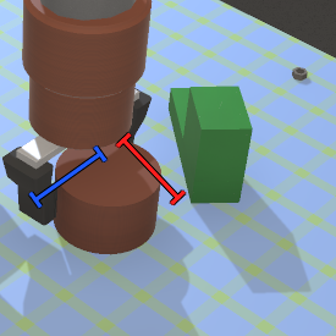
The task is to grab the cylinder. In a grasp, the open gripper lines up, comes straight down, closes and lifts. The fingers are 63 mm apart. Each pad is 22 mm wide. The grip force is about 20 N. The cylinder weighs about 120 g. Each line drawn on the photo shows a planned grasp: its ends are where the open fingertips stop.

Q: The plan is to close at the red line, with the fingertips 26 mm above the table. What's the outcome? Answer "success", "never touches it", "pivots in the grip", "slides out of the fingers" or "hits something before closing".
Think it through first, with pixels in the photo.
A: Open fingertips: [123, 140] and [177, 197]
Way in: clear.
The fingers overlap it by 13 mm from their tips.
They meet a corner or a slope.
That's too steep for friction to hold.
Answer: slides out of the fingers
